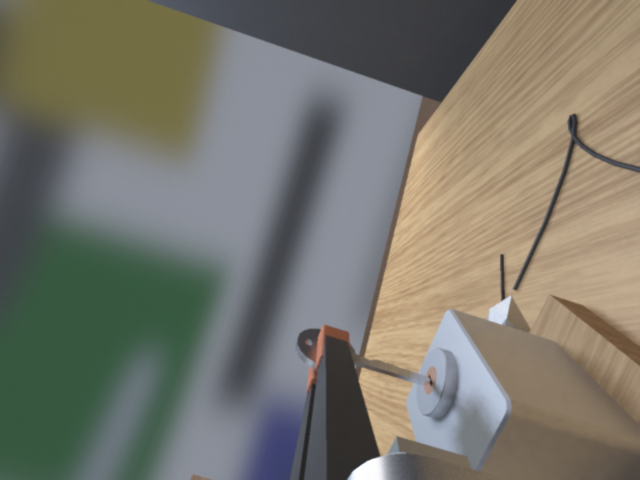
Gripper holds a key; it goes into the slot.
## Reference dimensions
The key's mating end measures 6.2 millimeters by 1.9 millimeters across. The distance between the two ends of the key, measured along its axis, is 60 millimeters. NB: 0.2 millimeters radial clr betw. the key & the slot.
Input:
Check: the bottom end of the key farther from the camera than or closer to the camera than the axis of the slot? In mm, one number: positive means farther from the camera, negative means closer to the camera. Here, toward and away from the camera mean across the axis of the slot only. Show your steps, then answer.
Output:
Tip at (429, 381), slot at (430, 380)
Gap along the axis ≈ 1.5 mm
Pushed straight in, it lands at (432, 382)
Its miss has a component of 2.4 px closer to the camera
Scale that way ≈ 0.94 px/mm
Offset = 2.4 / 0.94 = 2.6 mm
So: -2.6
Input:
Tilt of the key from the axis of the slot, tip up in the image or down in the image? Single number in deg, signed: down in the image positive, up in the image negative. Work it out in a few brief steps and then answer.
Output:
Tip at (429, 381)
50 mm back along its center line: (318, 347)
If it were straight, that would be at (318, 347)
The difference has a component of 0.4 px down in the image
At about 2.45 px/mm, that's 0.4 / 2.45 = 0.2 mm
Its tail end leans asin(0.2 / 50) = 0° that way
So: 0
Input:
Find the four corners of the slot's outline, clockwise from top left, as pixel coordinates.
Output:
(429, 373), (432, 382), (430, 387), (427, 378)
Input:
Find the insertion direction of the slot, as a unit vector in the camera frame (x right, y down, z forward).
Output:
[0.95, 0.30, 0.06]
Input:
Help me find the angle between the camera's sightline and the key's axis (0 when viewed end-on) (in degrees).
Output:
68°
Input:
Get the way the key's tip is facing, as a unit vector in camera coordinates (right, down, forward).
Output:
[0.95, 0.30, 0.06]
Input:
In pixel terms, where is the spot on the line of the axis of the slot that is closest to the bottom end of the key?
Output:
(426, 379)
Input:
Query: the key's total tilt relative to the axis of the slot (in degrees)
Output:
0°
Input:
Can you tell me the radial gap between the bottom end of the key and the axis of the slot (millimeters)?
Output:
2.6 mm
